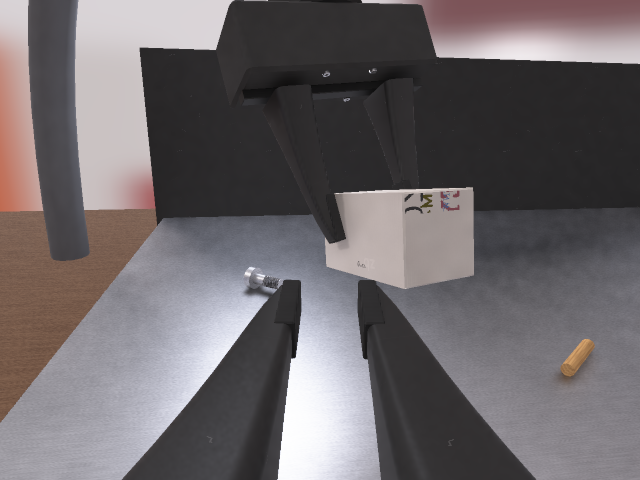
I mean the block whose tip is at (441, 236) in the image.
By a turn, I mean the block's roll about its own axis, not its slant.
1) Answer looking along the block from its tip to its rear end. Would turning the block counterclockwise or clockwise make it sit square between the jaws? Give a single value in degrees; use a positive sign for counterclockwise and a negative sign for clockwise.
6

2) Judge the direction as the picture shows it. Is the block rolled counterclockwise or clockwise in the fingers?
Clockwise

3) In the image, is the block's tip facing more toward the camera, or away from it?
Toward

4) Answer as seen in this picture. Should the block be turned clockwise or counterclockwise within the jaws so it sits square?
Counterclockwise
